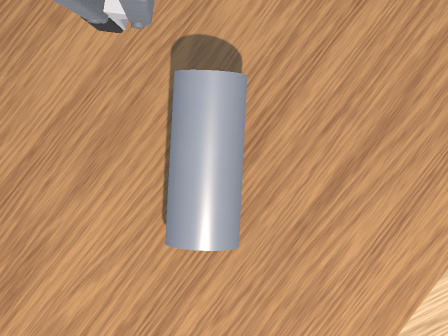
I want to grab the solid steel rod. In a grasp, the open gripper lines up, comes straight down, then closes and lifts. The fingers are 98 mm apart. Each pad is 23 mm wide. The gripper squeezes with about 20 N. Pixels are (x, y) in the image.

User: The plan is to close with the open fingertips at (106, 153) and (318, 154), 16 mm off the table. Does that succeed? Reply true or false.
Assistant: true
